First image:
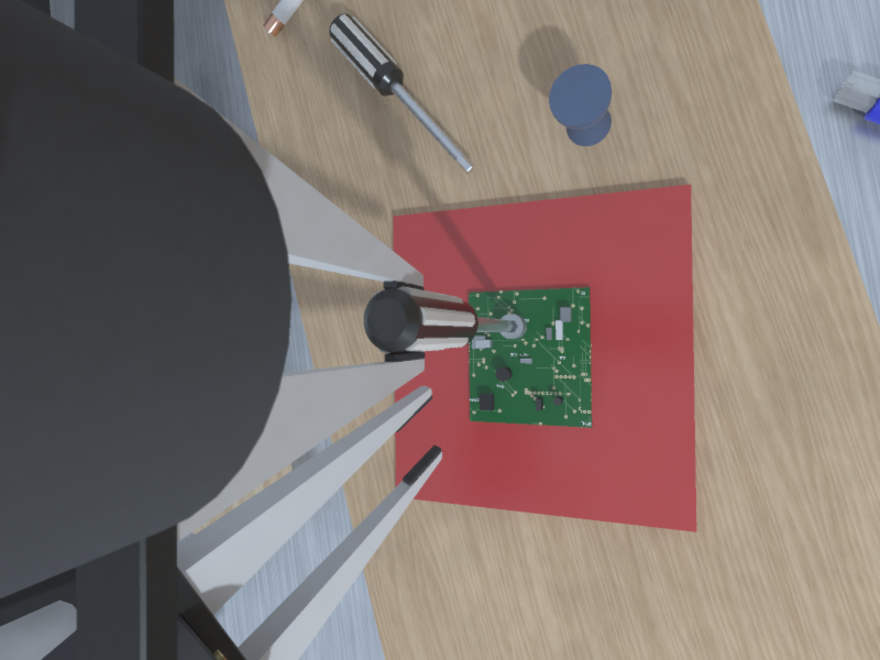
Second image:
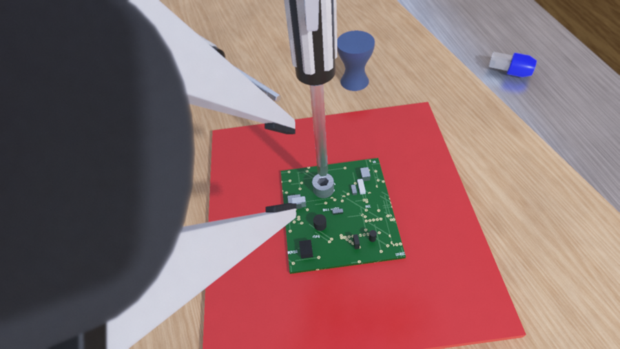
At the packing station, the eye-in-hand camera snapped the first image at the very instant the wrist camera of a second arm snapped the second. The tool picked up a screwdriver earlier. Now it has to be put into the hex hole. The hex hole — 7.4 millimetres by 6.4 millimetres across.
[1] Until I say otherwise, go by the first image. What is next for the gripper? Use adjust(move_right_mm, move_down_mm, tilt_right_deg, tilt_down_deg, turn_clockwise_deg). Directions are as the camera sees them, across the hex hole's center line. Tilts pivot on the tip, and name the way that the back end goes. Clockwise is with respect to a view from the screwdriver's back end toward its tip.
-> adjust(-0.3, 0.0, 0, 0, 0)
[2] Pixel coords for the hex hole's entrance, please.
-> (510,326)
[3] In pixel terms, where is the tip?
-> (507,326)
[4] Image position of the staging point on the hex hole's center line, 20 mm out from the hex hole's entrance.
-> (500,325)
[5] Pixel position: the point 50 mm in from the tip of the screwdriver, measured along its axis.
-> (477,324)
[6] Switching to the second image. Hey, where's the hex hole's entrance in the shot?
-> (323,181)
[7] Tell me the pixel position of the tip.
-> (322,172)
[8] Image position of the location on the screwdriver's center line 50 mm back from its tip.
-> (318,115)
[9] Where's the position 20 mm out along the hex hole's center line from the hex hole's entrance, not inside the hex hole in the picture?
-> (321,162)
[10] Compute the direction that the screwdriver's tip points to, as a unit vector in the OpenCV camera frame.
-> [0.07, 0.60, 0.80]
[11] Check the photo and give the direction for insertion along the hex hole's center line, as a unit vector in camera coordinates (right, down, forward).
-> [0.08, 0.60, 0.80]
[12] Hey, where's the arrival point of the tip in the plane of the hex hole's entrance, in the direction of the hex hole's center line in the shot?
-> (323,181)
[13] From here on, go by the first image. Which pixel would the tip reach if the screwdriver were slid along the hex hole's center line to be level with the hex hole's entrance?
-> (511,326)
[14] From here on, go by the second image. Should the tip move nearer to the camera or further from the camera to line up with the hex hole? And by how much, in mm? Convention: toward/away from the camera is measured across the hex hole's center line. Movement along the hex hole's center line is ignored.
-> 0 mm
